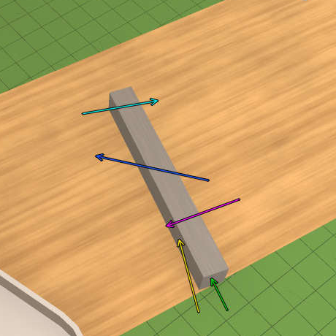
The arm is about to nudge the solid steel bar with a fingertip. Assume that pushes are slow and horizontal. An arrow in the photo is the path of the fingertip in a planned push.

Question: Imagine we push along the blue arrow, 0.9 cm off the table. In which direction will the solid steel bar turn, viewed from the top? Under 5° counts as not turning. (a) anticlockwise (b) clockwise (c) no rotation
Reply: a
